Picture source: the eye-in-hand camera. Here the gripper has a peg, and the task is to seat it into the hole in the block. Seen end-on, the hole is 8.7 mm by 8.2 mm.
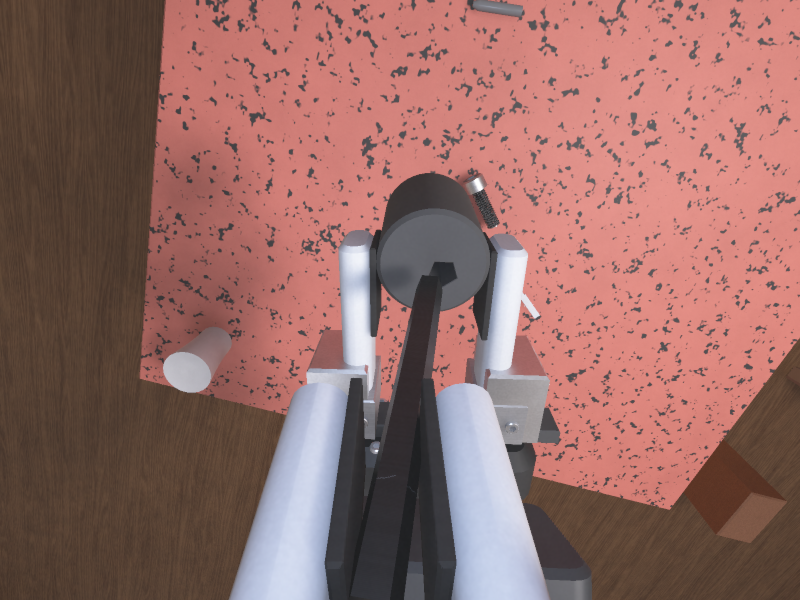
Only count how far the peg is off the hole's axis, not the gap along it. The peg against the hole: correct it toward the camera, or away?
away
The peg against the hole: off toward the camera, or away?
toward the camera
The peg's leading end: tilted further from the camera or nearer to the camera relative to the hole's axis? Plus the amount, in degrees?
1 degree nearer
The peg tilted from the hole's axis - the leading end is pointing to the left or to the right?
Right
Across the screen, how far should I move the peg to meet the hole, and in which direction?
4.0 mm to the right
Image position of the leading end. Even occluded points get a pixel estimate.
[429, 285]
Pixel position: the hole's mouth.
[442, 273]
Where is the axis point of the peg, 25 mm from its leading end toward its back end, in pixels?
[419, 339]
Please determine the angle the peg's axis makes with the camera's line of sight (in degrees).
30
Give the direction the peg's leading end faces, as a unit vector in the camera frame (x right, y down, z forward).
[0.15, -0.52, 0.84]
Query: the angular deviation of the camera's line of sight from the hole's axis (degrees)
27
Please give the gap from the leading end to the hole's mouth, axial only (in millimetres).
8.4
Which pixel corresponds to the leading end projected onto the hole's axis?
[444, 287]
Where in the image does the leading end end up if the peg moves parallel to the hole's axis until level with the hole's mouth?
[428, 272]
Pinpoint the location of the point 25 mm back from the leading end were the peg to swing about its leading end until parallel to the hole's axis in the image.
[433, 337]
